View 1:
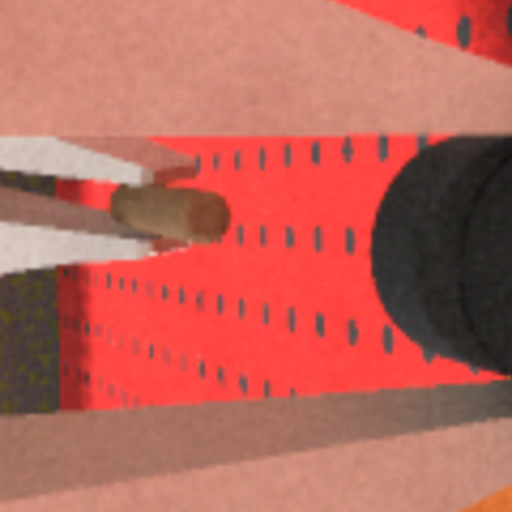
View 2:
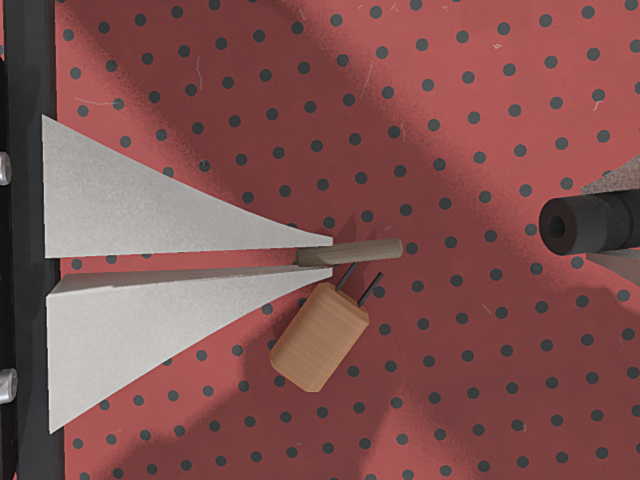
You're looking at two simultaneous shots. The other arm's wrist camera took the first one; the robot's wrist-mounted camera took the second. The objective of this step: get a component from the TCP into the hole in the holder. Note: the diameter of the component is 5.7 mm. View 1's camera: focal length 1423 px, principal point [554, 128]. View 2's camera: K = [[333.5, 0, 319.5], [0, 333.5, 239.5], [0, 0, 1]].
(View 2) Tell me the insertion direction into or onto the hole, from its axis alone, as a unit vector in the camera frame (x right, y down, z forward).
[0.99, -0.11, -0.03]

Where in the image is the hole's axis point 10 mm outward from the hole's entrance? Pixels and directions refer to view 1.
[414, 238]

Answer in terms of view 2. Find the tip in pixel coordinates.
[401, 246]

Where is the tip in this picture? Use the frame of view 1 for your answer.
[207, 218]

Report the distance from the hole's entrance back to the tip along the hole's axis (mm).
47.4 mm

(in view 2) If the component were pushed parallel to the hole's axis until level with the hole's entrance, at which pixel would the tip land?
[569, 227]

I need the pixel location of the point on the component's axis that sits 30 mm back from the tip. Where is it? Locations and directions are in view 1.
[130, 203]

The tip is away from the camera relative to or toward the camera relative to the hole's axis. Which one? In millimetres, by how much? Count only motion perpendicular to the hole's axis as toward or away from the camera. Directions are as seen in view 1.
Toward, 5.2 mm

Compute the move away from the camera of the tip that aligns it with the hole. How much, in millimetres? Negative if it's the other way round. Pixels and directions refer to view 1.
5.2

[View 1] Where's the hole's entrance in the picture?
[471, 246]

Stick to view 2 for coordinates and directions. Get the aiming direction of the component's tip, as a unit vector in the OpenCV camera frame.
[0.99, -0.11, -0.04]

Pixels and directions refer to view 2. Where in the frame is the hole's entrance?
[556, 227]

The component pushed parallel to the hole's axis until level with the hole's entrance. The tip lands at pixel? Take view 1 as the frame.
[408, 252]
